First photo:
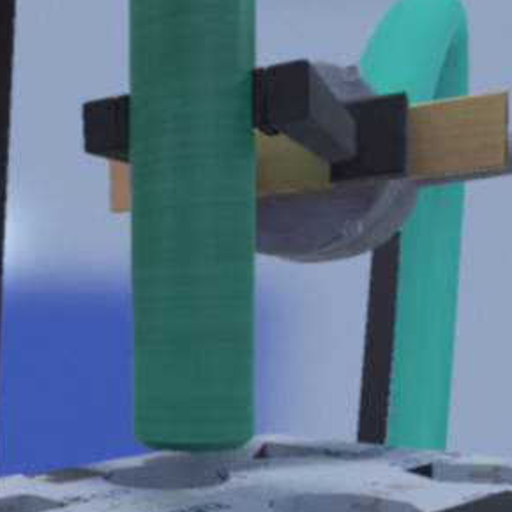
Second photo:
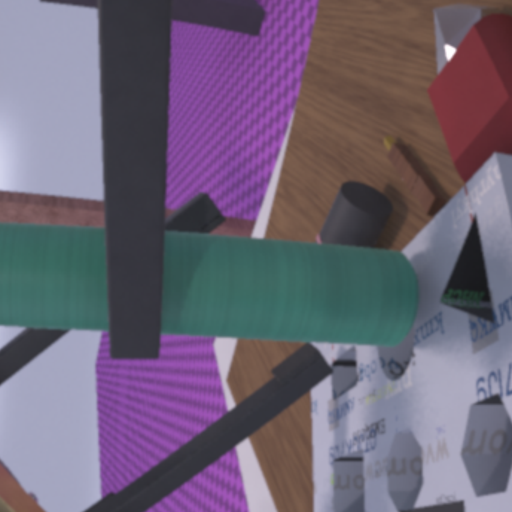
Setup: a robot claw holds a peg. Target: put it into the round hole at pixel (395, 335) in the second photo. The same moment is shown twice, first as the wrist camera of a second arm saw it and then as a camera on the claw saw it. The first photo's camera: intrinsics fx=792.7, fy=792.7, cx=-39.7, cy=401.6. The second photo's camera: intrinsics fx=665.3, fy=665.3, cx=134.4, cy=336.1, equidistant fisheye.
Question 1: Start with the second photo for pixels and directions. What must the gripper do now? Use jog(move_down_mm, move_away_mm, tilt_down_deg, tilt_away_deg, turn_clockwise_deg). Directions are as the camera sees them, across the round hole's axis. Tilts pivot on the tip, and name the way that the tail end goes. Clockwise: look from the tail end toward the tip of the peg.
jog(8.8, 10.0, 0, 1, 0)
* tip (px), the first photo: x=191, y=445
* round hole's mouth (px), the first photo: x=165, y=476
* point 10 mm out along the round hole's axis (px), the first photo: x=164, y=420
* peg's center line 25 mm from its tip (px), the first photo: x=191, y=313
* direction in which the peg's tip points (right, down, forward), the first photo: [0.03, 1.00, 0.08]
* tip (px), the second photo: x=401, y=299
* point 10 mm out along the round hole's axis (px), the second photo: x=358, y=333
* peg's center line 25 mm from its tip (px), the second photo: x=301, y=291
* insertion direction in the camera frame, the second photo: [1.00, 0.05, 0.05]
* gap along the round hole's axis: 3.6 mm
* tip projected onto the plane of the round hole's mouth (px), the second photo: x=414, y=300
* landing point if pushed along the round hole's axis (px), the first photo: x=192, y=464
